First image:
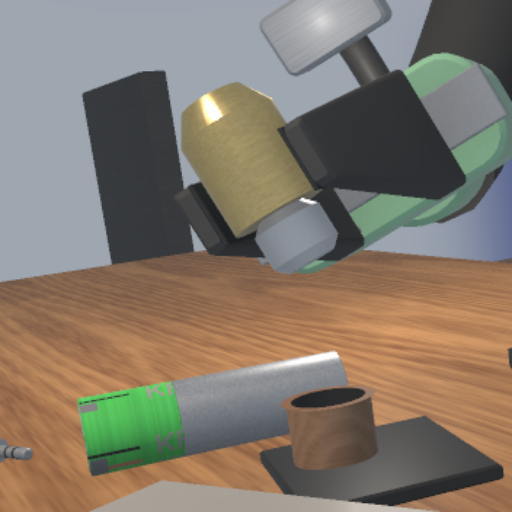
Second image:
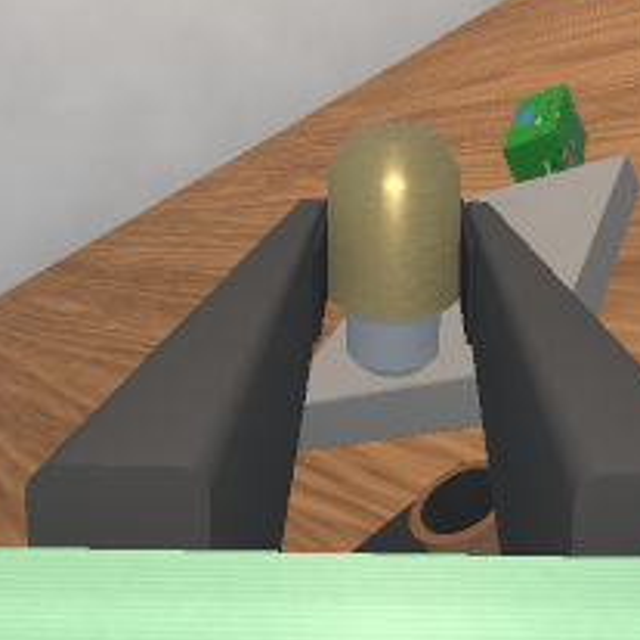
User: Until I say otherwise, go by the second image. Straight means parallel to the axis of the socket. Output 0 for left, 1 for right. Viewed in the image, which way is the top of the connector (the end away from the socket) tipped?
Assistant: 1
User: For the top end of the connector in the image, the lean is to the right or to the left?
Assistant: right
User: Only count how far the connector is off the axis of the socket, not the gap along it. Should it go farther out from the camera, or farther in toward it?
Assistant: Farther out from the camera, 2.8 mm.
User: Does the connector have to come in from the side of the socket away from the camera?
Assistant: No
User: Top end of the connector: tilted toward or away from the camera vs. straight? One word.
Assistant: toward
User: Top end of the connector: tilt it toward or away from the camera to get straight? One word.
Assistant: away
